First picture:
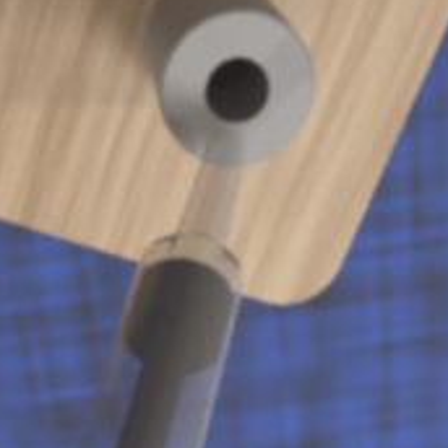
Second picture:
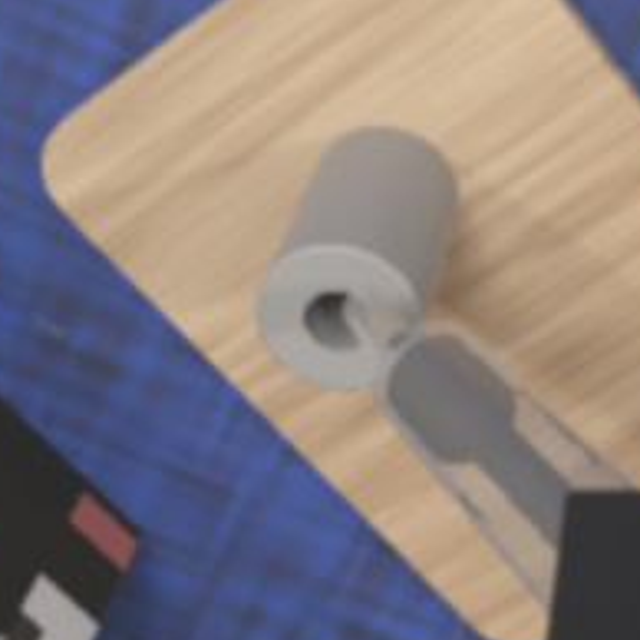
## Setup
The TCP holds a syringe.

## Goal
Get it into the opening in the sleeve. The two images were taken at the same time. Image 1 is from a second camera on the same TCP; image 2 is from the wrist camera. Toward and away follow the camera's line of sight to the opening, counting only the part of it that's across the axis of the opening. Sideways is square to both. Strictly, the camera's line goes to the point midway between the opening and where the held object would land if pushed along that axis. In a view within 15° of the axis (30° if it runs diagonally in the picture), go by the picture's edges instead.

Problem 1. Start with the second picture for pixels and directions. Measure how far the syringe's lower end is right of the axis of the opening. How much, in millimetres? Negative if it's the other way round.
1.9

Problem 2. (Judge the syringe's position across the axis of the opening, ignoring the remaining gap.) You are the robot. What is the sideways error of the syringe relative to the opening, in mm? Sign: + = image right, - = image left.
+1.9 mm

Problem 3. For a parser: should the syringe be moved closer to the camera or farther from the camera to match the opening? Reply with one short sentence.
It should be moved farther from the camera.

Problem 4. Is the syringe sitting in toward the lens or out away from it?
in

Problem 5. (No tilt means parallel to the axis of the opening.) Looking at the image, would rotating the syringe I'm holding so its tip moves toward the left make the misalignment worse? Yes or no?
Yes

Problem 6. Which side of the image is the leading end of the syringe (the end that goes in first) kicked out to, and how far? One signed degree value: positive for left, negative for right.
20°

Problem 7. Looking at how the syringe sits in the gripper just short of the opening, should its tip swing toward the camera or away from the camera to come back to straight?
Its tip should swing 20° toward the camera.

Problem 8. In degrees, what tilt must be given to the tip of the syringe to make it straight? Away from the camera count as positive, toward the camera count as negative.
-20°
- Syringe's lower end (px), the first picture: [229, 143]
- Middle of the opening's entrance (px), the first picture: [237, 90]
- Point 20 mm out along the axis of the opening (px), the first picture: [263, 140]
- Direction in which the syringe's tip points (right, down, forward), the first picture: [0.25, -0.79, 0.56]
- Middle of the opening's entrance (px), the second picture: [338, 321]
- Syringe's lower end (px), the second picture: [365, 308]
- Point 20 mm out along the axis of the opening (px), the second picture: [293, 440]
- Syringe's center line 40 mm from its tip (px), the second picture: [516, 467]
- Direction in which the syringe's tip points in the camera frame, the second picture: [-0.44, -0.30, 0.85]
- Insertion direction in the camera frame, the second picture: [0.00, -0.50, 0.86]
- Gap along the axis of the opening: 3.0 mm
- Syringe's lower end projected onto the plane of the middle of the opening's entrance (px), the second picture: [370, 292]
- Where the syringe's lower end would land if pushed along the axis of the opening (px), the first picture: [226, 135]

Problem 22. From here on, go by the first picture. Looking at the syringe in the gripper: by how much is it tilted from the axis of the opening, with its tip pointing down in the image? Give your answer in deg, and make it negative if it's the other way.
-24

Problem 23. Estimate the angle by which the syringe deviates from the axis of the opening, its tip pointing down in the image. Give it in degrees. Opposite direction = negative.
-24
